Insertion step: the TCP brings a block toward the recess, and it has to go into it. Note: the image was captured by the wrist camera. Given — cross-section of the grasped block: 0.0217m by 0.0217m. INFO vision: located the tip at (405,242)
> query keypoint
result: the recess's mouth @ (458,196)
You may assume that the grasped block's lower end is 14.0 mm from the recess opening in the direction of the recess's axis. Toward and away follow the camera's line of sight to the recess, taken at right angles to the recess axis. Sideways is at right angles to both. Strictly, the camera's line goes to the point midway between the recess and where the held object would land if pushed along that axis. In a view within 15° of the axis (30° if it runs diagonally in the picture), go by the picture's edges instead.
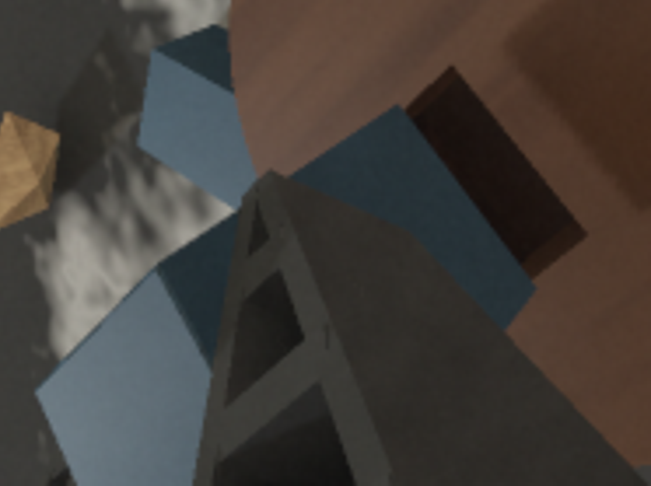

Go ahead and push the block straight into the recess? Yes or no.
Yes. It's lined up and straight, so push it straight in.
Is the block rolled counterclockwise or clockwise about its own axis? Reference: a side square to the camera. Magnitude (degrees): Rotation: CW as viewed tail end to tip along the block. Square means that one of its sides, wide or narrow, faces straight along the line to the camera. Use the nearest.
1.0 degrees clockwise
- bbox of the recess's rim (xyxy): [347, 63, 588, 332]
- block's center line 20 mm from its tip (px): (309,330)
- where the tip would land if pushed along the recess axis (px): (457,194)
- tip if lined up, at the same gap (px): (405,244)
